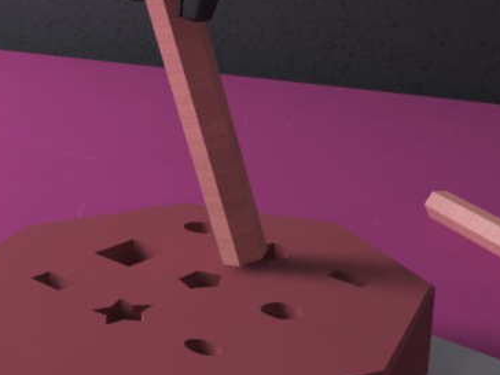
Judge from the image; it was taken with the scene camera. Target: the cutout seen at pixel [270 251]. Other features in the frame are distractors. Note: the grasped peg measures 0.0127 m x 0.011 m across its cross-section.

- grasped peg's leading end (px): (245, 256)
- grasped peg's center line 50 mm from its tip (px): (193, 73)
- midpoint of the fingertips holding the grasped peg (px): (162, 8)
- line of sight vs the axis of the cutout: 68°
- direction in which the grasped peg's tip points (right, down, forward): [0.27, 0.88, 0.38]
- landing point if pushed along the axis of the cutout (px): (245, 262)

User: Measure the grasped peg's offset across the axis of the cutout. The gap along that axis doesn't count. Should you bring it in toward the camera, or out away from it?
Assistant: Out away from it

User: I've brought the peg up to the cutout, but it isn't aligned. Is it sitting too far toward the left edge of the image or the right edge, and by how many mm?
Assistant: The left edge, 6.6 mm

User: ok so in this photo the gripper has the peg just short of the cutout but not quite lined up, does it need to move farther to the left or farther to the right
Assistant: farther to the right

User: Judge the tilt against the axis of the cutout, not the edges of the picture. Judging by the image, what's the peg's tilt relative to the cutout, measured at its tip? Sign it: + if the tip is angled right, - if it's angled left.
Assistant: 15°

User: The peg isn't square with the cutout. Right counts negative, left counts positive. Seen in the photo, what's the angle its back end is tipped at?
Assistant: 15°

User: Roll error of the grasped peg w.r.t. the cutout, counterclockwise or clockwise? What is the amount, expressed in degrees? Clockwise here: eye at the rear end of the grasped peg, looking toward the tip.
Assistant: clockwise, 1°

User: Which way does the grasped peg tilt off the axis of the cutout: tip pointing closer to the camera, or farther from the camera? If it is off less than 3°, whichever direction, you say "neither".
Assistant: neither
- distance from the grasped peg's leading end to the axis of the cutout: 10.1 mm
